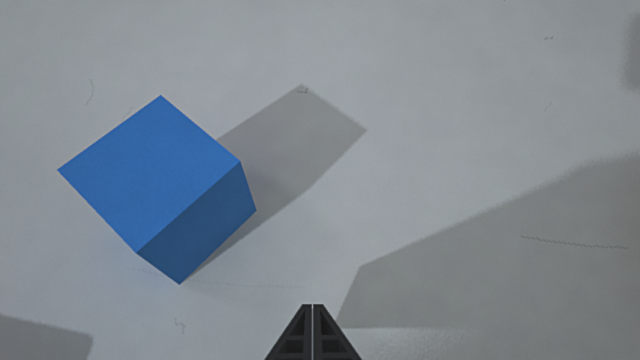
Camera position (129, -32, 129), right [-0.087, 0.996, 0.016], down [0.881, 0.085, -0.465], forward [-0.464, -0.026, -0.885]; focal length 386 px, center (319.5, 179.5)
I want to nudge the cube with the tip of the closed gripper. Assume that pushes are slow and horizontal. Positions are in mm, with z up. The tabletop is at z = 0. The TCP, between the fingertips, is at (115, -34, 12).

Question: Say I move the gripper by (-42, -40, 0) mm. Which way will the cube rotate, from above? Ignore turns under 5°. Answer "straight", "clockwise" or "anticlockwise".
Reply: anticlockwise
